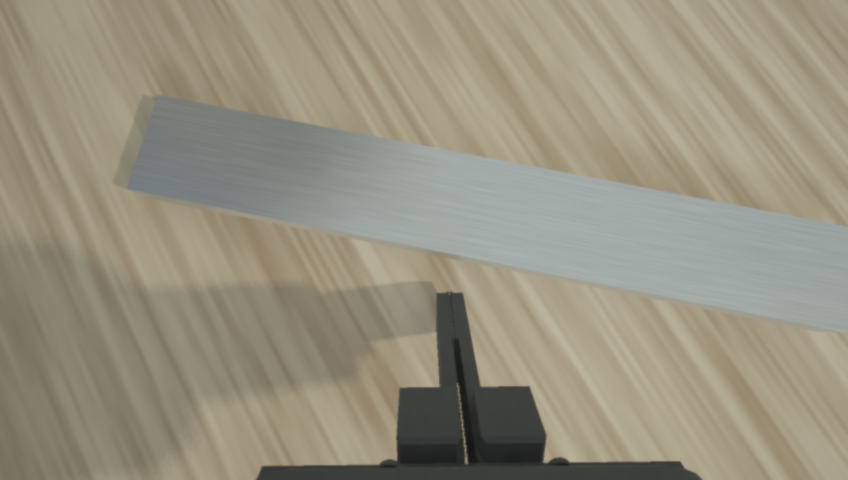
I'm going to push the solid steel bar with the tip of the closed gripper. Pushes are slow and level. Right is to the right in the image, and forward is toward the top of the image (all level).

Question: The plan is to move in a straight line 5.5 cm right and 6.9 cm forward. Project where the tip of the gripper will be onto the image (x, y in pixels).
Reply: (580, 142)

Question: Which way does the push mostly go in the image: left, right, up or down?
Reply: up

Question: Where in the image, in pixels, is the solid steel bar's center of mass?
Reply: (483, 211)

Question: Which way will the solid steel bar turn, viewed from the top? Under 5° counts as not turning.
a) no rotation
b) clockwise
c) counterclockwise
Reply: c

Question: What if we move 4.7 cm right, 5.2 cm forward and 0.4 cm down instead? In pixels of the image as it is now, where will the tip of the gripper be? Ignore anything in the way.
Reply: (560, 184)
